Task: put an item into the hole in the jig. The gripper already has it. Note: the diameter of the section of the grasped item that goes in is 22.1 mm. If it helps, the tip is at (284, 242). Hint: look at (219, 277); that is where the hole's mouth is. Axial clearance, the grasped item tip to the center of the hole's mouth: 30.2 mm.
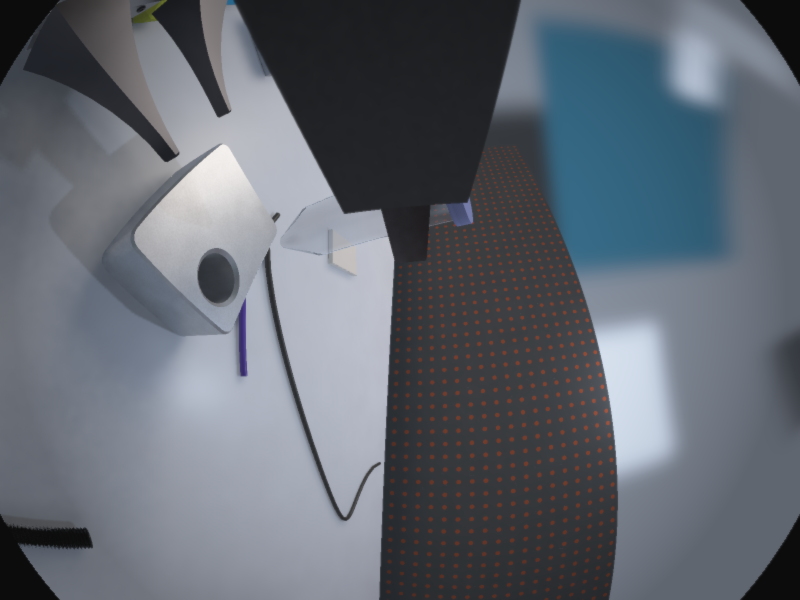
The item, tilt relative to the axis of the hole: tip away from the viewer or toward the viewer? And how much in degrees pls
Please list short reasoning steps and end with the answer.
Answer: Tip at (284, 242)
30 mm back along its center line: (335, 223)
If it were straight, that would be at (341, 229)
The difference has a component of 4.6 px toward the viewer
At about 0.96 px/mm, that's 4.6 / 0.96 = 4.8 mm
Its tail end leans asin(4.8 / 30) = 9° that way, so its tip points away from the viewer
Answer: 9° away
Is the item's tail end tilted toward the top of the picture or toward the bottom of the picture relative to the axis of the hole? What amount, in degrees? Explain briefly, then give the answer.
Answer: Tip at (284, 242)
30 mm back along its center line: (335, 223)
If it were straight, that would be at (341, 229)
The difference has a component of 6.7 px toward the top of the picture
At about 2.4 px/mm, that's 6.7 / 2.4 = 2.8 mm
Its tail end leans asin(2.8 / 30) = 5° that way, so its tip points toward the bottom of the picture
Answer: 5° up
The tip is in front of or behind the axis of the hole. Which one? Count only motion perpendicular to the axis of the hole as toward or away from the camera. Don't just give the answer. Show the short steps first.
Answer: Tip at (284, 242), hole at (219, 277)
Gap along the axis ≈ 30.2 mm
Pushed straight in, it lands at (239, 254)
Its miss has a component of 23.8 px away from the viewer
Scale that way ≈ 1.4 px/mm
Offset = 23.8 / 1.4 = 17.0 mm
Answer: Behind
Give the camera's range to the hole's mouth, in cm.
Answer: 14.2 cm
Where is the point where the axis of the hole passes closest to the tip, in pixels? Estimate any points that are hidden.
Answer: (265, 266)
